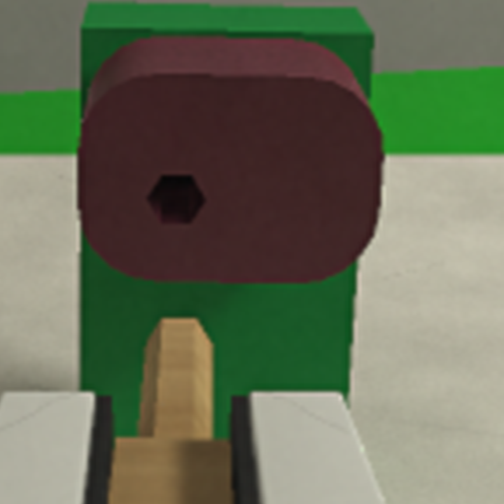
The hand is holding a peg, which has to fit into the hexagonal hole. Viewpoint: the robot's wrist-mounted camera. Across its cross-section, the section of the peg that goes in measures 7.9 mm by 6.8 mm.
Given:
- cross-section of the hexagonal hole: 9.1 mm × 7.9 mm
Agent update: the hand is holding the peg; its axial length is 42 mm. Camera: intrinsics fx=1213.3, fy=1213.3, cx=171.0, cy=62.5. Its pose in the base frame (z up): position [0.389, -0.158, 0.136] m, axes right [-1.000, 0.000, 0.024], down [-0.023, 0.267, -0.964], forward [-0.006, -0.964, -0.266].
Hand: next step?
Move the peg 3 mm to the near side. Then slide it straight in.
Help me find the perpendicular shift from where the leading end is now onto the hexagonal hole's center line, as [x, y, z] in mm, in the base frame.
[0.3, 0.0, 3.1]
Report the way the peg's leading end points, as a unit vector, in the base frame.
[-0.03, -1.00, 0.00]
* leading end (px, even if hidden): (178, 341)
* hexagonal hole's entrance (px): (176, 199)
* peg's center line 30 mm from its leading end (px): (172, 491)
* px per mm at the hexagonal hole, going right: 6.6
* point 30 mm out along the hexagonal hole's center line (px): (177, 287)
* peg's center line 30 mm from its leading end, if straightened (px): (180, 491)
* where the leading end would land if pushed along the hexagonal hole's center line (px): (177, 218)
